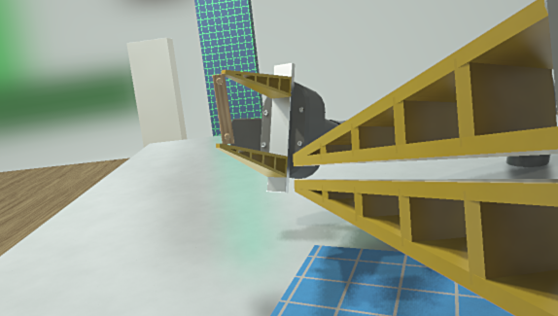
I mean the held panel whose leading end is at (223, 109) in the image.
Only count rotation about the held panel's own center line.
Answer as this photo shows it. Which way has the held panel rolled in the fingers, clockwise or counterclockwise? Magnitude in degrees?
Counterclockwise, 12.5°
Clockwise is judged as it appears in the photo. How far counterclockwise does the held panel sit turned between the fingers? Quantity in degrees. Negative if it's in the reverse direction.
12.5
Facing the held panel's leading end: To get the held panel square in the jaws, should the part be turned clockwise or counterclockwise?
Clockwise
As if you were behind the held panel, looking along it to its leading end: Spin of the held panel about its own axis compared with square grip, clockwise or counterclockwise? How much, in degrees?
Clockwise, 12.5°
